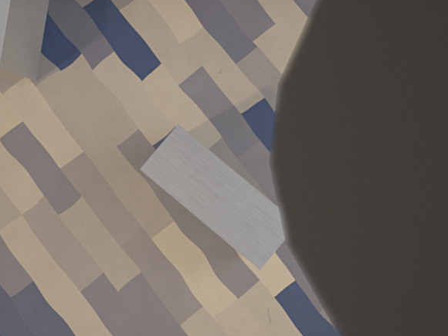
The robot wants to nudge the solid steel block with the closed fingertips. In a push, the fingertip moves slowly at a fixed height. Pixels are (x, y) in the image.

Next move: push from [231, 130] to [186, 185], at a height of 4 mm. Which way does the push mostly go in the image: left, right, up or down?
down

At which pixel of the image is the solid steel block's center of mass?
[220, 194]

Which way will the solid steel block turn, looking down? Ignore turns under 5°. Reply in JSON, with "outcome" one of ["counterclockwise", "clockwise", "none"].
{"outcome": "counterclockwise"}
